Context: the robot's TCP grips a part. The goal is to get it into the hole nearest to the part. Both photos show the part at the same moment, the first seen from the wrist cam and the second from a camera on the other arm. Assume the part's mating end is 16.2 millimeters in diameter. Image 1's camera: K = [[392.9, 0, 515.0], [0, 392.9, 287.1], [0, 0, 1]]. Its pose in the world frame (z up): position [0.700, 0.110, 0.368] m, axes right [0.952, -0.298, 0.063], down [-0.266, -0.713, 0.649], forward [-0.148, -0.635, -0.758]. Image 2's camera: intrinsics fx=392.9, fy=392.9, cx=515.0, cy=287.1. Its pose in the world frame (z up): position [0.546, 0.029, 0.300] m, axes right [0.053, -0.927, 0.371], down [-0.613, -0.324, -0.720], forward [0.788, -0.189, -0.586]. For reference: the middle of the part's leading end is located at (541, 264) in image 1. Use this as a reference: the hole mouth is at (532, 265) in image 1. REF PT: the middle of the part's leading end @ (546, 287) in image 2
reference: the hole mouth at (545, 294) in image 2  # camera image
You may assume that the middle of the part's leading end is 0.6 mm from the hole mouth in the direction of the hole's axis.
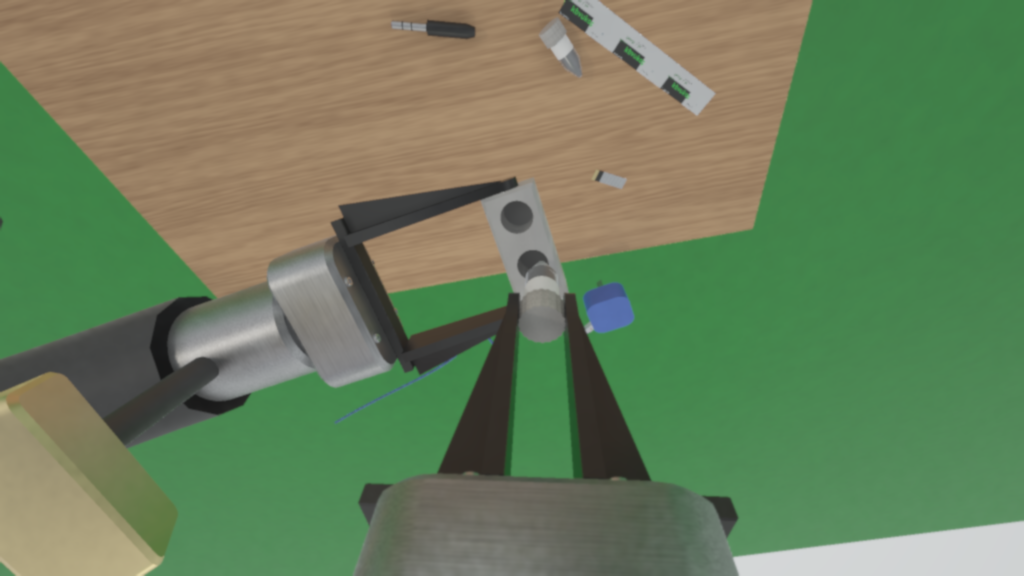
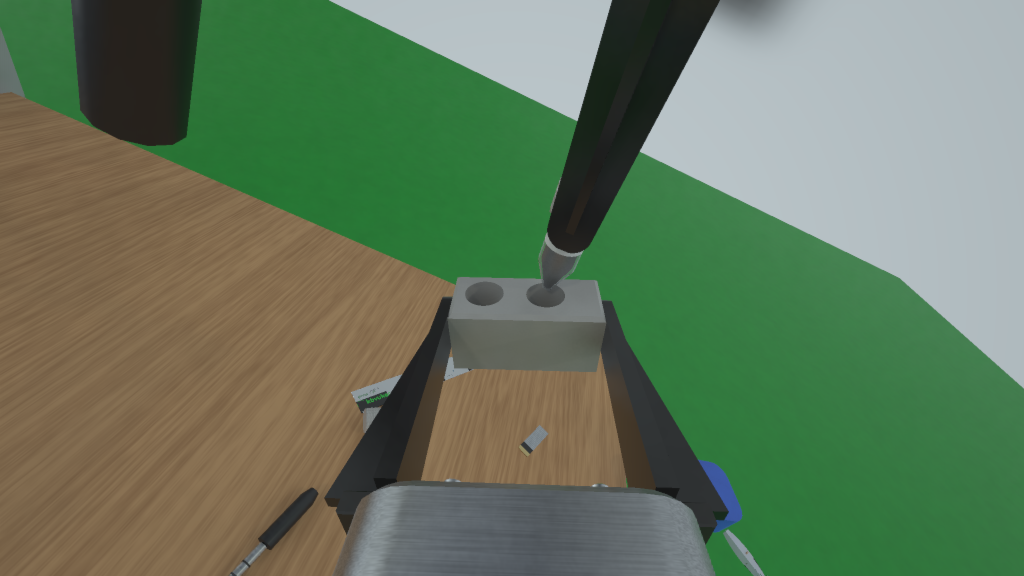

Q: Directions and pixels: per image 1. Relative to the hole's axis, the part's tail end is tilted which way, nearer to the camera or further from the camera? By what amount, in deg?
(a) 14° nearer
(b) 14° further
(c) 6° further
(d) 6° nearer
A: b
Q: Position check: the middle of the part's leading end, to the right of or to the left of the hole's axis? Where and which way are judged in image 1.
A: Right
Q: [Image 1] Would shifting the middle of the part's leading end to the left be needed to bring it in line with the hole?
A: Yes
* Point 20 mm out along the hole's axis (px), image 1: (532, 277)
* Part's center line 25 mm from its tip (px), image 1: (541, 290)
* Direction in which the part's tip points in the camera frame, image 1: [0.05, -0.56, 0.83]
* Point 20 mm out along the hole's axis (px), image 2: (548, 256)
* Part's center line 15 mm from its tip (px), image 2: (556, 261)
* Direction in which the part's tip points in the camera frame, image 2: [-0.23, 0.71, 0.66]
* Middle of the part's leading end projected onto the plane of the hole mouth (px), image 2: (546, 288)
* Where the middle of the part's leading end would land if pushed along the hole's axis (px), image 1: (541, 263)
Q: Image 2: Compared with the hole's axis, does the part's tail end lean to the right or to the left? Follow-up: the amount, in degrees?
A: Right, 14°
